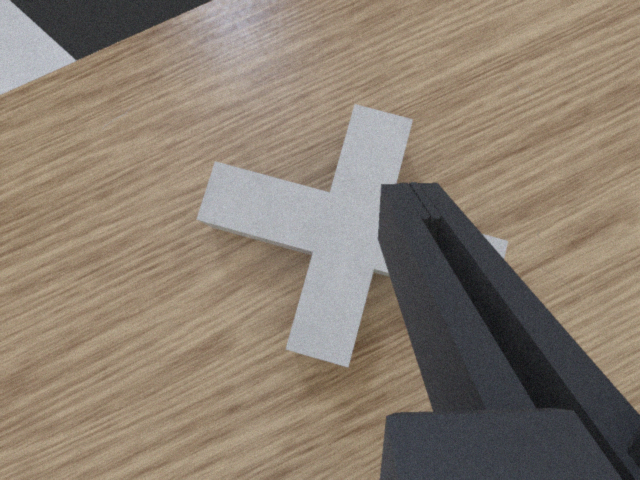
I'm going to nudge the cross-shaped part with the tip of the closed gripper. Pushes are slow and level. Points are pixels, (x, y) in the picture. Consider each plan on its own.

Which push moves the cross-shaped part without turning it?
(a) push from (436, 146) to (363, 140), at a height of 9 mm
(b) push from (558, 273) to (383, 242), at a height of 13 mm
(b)
